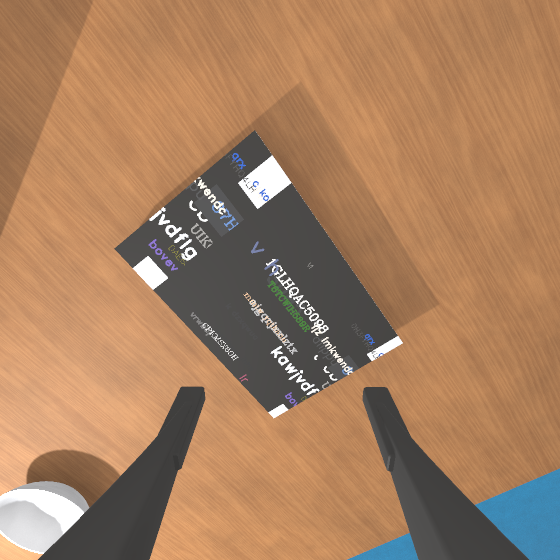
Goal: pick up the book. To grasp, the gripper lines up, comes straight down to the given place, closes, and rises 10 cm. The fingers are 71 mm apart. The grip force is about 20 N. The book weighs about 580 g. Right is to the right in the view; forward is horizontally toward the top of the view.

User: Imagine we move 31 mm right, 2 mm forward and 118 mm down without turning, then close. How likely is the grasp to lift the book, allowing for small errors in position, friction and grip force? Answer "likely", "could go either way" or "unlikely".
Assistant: unlikely

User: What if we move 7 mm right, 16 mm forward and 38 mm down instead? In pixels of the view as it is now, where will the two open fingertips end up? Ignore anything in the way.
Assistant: (232, 321) and (360, 322)

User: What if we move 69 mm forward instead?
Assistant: (190, 243) and (379, 243)
